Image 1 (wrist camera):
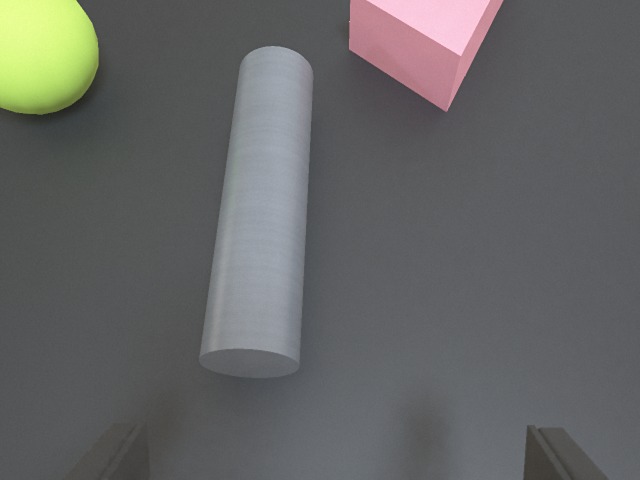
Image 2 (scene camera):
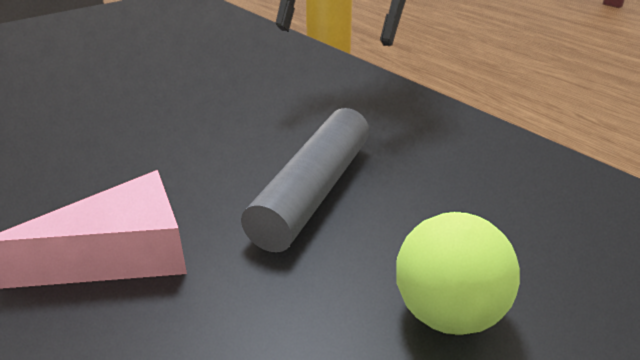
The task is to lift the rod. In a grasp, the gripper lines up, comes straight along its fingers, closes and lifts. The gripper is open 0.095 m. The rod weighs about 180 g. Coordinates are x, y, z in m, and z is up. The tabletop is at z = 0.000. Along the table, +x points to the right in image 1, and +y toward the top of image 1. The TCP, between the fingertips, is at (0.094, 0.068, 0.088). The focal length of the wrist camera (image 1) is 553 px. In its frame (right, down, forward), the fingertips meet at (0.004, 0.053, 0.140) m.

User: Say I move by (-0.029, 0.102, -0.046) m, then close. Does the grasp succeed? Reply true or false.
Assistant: false

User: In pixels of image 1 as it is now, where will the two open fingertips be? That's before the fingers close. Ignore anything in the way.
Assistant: (148, 207) and (375, 207)

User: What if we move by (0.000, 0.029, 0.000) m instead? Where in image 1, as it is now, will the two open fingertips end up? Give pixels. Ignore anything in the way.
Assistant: (164, 339) and (505, 342)

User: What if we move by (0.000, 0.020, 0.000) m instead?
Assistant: (160, 370) and (510, 372)
